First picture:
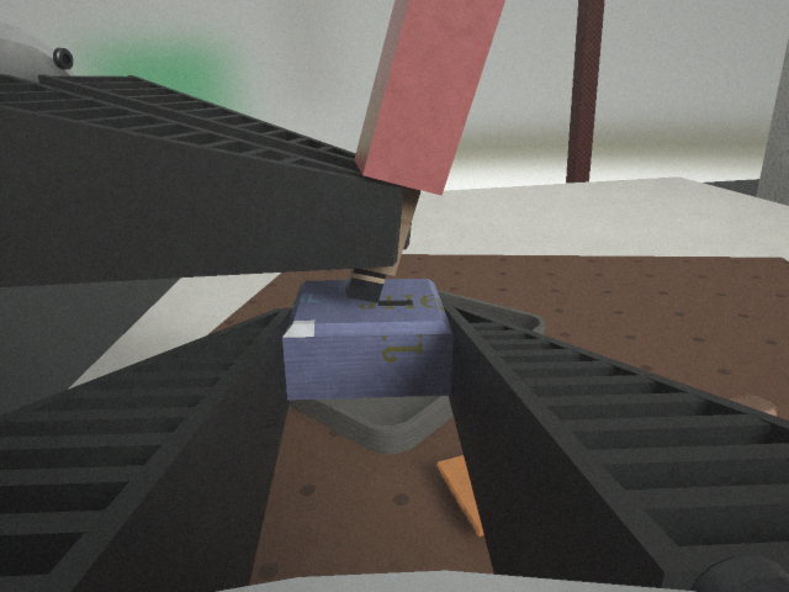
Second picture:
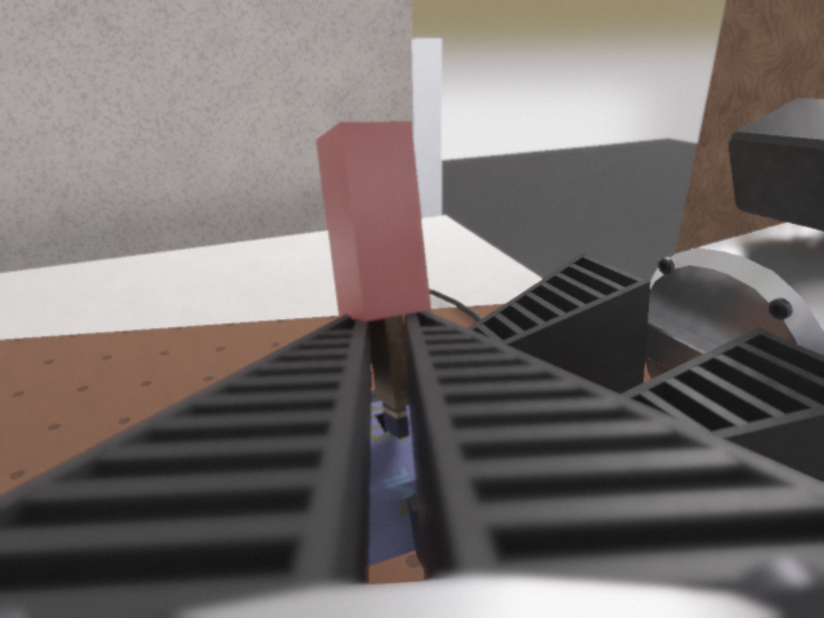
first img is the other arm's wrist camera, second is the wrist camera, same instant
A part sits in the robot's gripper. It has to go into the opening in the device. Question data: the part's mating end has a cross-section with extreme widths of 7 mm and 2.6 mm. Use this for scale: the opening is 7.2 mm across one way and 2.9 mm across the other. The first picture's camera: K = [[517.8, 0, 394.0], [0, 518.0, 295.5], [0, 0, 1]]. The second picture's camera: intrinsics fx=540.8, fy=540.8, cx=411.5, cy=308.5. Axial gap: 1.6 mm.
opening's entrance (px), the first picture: (395, 302)
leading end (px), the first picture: (361, 297)
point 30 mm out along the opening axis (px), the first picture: (395, 160)
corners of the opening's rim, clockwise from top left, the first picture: (378, 300), (411, 300), (412, 305), (378, 305)
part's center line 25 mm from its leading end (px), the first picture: (394, 184)
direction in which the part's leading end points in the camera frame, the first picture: [-0.28, 0.89, 0.36]
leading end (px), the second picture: (397, 433)
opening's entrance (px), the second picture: (385, 421)
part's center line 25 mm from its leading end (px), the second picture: (384, 318)
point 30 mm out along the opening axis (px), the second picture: (375, 300)
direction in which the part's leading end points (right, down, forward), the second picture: [0.11, 0.99, 0.13]
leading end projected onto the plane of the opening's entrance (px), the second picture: (398, 439)
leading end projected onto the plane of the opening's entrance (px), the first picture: (361, 304)
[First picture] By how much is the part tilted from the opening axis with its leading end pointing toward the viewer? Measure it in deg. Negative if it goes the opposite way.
-2
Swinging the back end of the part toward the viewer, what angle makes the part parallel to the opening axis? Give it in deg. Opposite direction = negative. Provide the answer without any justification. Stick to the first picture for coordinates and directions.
-2
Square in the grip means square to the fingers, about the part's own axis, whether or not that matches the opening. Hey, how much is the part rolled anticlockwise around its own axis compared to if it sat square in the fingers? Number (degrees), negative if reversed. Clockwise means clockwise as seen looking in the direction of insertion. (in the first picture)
24
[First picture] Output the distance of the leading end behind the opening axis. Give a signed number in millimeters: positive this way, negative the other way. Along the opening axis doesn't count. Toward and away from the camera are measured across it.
-1
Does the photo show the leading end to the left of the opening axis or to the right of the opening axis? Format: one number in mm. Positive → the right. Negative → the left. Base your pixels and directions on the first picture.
-7
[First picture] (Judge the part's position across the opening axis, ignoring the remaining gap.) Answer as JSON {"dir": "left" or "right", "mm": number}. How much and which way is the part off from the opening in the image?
{"dir": "left", "mm": 7}
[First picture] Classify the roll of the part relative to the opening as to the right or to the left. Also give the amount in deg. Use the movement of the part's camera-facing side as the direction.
right, 8°
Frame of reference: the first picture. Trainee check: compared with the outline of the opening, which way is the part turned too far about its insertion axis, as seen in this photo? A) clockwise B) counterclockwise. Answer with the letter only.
B
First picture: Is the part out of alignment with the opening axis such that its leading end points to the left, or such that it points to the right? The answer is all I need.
left
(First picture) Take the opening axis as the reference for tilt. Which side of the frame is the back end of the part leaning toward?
Right
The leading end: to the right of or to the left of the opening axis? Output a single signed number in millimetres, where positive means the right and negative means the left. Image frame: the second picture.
2
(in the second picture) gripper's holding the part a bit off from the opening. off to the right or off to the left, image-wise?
to the right
